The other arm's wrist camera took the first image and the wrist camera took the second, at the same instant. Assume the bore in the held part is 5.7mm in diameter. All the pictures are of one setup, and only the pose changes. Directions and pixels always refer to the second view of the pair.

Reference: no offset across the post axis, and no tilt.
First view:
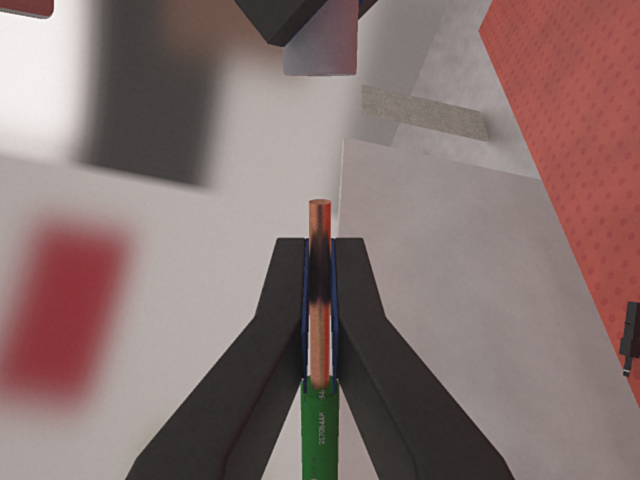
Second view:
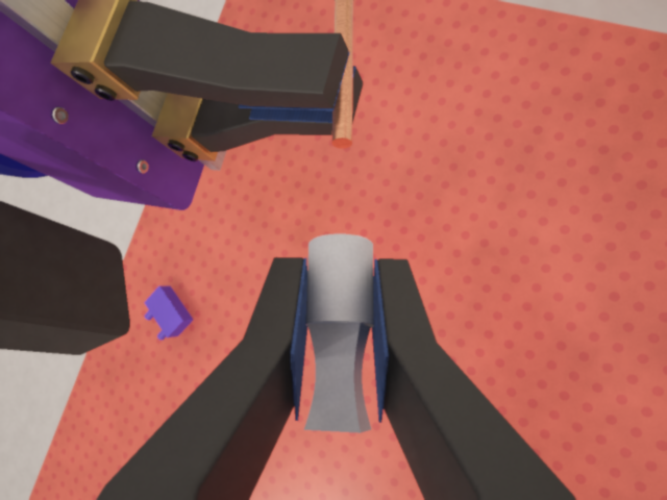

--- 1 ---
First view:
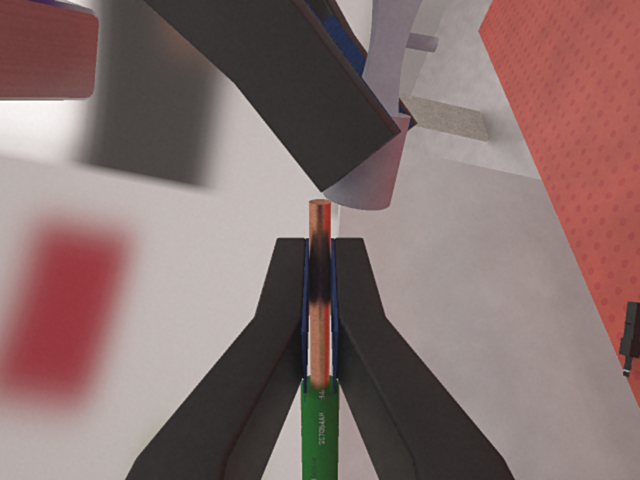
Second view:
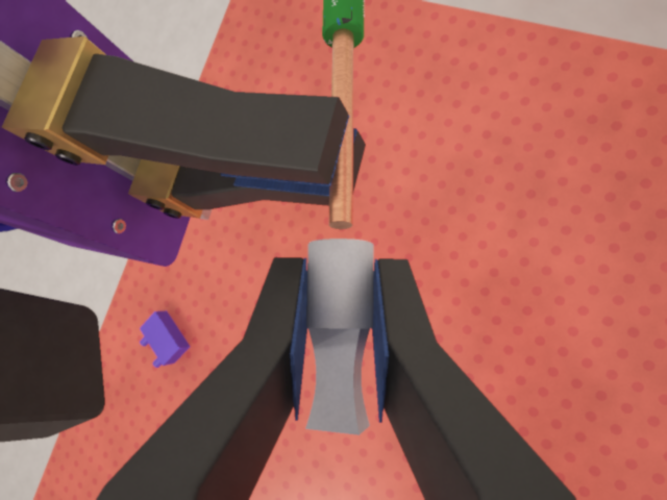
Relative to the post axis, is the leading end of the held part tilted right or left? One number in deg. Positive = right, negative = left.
0

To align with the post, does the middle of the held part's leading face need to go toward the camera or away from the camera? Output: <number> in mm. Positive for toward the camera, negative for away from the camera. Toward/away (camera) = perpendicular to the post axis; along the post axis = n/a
9

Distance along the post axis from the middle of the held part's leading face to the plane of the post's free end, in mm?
1 mm

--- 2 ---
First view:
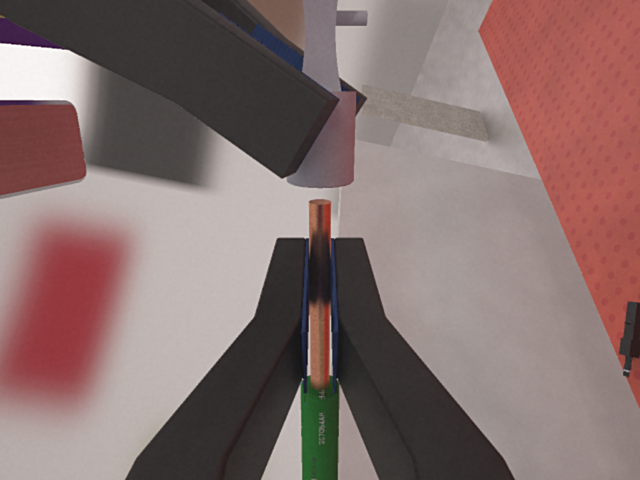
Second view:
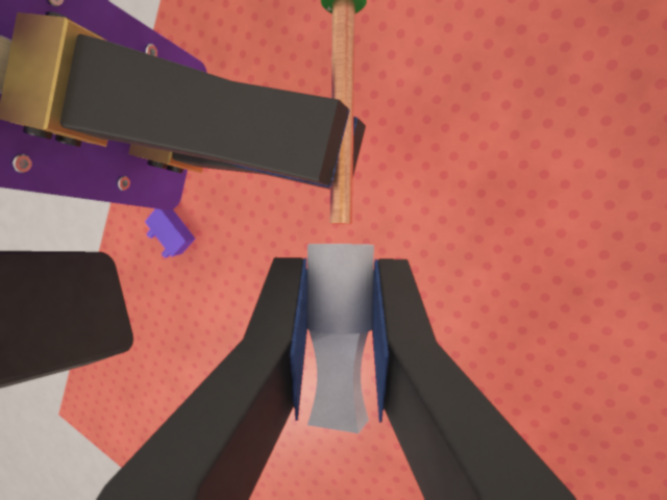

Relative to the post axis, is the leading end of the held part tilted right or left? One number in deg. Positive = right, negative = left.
0

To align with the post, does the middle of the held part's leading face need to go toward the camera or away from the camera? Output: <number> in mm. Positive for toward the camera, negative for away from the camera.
0

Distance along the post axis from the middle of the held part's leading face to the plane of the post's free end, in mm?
5 mm

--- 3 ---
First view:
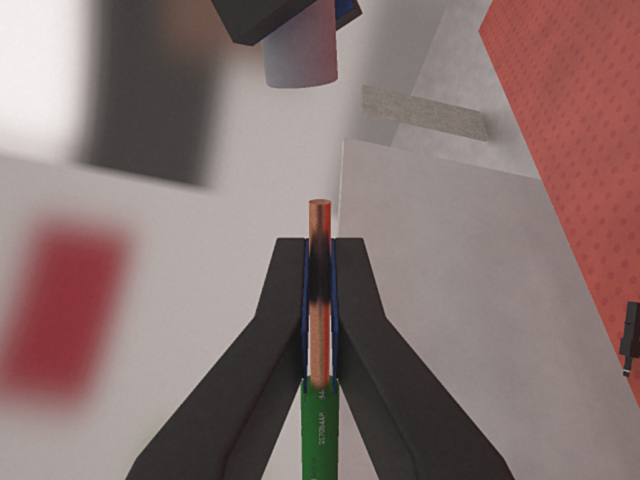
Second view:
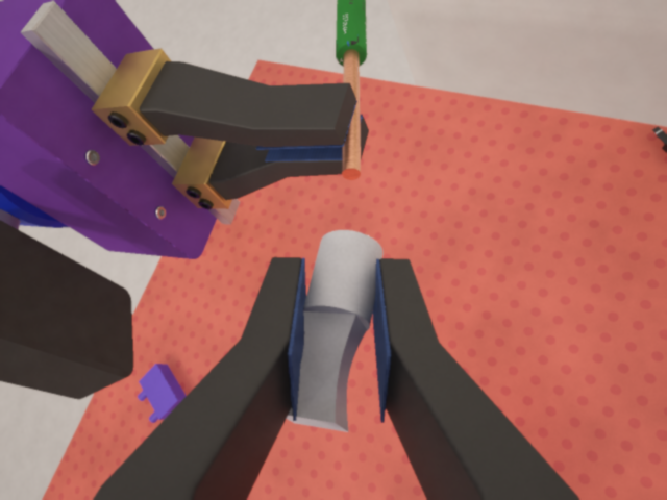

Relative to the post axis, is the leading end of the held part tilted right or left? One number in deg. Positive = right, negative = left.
11

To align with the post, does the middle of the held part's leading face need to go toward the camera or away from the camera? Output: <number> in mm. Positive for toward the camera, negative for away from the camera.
-4

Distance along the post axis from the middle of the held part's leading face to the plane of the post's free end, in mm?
26 mm

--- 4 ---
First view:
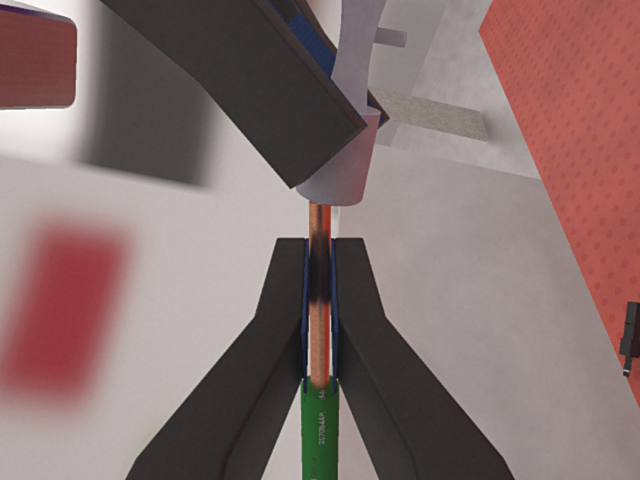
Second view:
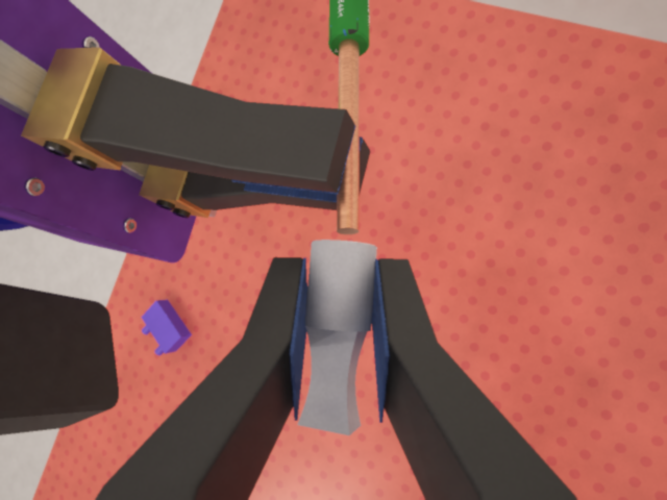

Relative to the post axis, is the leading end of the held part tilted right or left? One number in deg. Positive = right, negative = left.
4

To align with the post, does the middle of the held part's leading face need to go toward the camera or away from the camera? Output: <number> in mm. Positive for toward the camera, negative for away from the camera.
2

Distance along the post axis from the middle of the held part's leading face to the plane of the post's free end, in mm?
2 mm
